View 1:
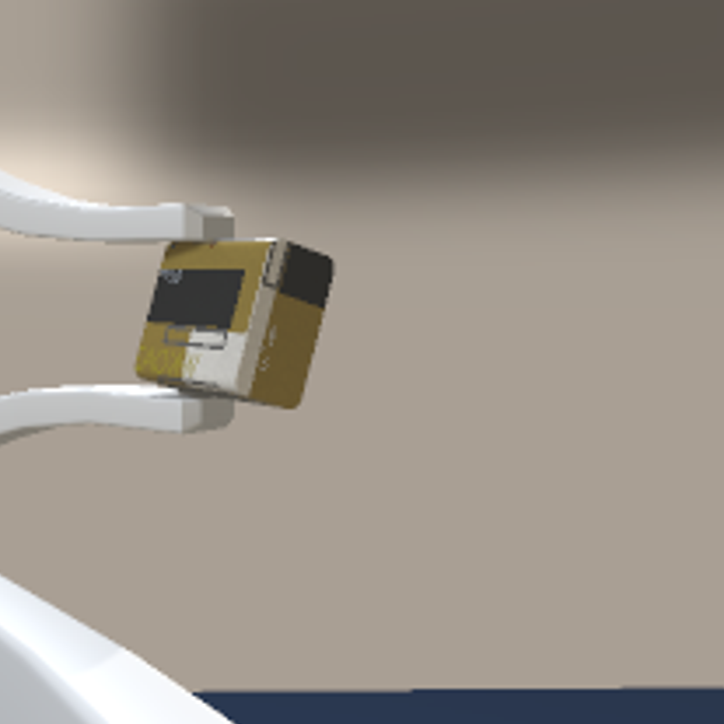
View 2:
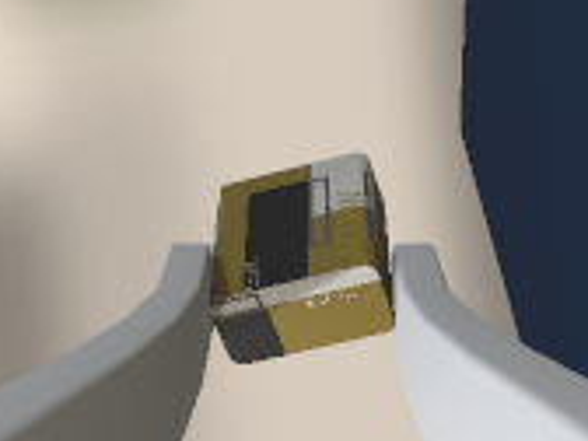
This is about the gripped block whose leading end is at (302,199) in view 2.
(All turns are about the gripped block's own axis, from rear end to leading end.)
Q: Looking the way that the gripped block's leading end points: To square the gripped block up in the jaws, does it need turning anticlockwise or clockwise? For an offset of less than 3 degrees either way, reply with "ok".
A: clockwise
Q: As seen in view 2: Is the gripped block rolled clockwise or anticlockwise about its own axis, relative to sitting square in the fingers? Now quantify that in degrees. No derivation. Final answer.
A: 17 degrees anticlockwise
